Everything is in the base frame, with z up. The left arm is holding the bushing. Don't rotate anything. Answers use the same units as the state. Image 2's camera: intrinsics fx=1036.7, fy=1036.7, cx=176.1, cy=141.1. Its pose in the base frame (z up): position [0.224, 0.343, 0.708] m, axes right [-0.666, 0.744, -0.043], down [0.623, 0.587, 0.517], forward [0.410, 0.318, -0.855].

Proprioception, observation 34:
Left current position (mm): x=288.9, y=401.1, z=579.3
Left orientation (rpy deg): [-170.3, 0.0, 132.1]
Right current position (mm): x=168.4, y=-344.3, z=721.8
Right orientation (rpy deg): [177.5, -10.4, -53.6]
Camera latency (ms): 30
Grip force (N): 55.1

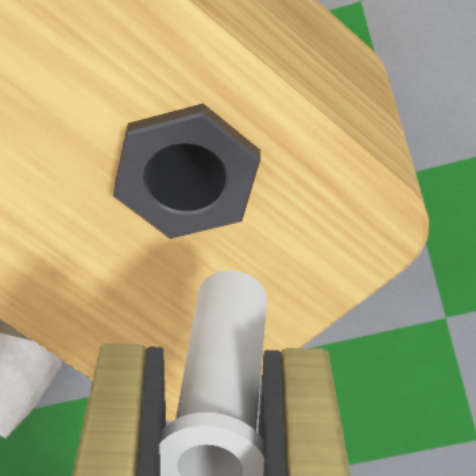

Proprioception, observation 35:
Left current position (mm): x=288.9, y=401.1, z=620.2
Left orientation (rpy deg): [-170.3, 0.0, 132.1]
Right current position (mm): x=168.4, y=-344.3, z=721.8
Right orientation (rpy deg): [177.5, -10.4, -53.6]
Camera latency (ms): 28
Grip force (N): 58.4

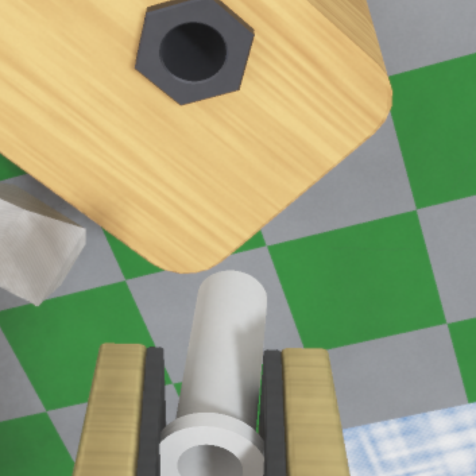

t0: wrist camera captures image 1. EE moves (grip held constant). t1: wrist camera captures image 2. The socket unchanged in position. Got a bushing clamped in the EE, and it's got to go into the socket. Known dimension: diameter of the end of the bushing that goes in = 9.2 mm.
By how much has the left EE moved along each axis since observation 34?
x=0.0, y=0.0, z=40.9
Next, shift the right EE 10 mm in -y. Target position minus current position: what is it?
x=0.0, y=-10.0, z=0.0
